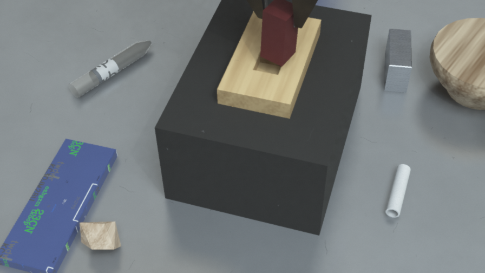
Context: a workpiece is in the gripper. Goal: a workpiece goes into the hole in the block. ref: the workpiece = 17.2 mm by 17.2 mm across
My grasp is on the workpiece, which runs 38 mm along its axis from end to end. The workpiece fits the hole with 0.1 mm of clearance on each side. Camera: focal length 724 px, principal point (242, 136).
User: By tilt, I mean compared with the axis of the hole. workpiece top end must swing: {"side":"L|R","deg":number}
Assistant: {"side":"L","deg":2}

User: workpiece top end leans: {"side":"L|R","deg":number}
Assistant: {"side":"R","deg":2}

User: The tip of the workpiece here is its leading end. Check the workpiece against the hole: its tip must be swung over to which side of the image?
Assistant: Right

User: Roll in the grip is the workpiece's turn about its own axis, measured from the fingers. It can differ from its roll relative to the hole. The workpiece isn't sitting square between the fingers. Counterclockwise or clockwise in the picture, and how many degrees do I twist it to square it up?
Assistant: Counterclockwise, 13°

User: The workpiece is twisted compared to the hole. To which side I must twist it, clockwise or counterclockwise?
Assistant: Counterclockwise

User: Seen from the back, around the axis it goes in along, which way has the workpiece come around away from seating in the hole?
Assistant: Clockwise

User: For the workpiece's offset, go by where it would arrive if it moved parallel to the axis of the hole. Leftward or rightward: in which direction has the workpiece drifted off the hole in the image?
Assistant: Rightward

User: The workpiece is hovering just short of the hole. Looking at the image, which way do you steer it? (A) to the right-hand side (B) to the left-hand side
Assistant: B

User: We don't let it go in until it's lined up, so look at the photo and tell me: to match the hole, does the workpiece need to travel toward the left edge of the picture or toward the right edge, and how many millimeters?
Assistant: Toward the left edge, 6.0 mm
